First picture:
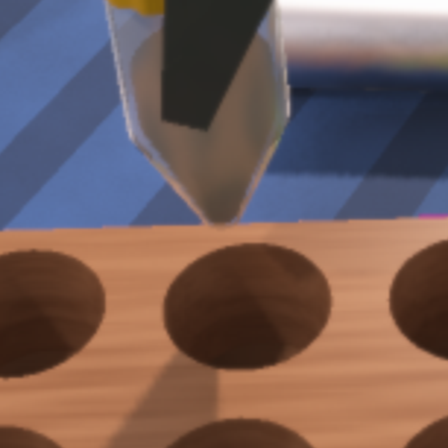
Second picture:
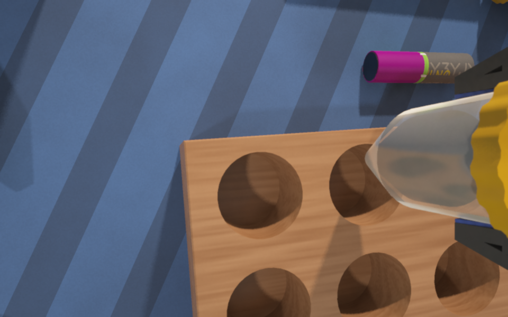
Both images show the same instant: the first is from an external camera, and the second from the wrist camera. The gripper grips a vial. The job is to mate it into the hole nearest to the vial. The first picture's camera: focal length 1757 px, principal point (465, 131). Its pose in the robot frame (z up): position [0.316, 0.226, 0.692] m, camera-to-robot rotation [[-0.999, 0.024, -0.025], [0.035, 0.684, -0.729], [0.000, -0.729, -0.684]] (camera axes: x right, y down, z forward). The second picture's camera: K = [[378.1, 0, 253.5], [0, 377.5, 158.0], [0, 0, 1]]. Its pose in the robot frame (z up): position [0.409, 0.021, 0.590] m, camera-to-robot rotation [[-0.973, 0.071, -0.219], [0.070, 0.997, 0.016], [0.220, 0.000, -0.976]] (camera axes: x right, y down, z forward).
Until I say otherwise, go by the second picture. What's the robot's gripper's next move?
Shift the vial 8.6 mm down in the image and 4.8 mm away from the camera. Then push it straight in.
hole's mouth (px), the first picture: (247, 304)
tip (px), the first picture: (222, 215)
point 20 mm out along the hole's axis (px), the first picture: (236, 219)
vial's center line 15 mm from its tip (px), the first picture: (213, 149)
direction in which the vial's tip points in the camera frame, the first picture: [0.00, 0.73, 0.68]
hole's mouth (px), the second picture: (367, 184)
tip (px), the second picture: (374, 158)
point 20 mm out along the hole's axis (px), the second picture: (403, 189)
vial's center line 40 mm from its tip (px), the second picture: (479, 158)
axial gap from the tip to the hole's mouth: 11.6 mm
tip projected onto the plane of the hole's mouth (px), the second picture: (355, 158)
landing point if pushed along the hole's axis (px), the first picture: (229, 264)
